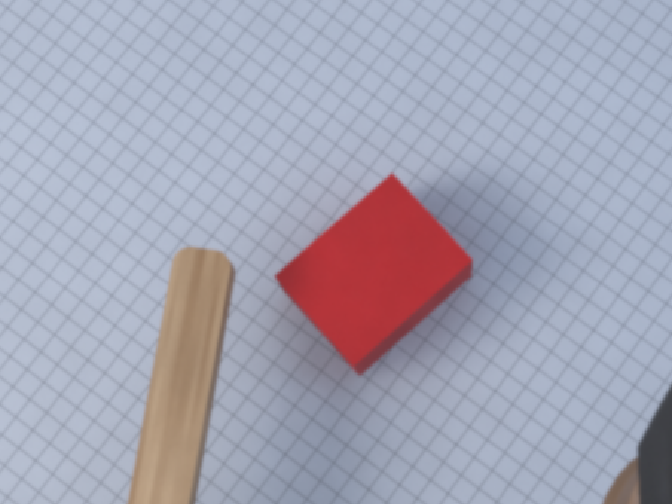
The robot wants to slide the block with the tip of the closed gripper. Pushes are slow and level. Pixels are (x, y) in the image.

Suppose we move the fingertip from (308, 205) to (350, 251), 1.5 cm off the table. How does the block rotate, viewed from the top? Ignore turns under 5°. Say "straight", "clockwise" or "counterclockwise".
straight
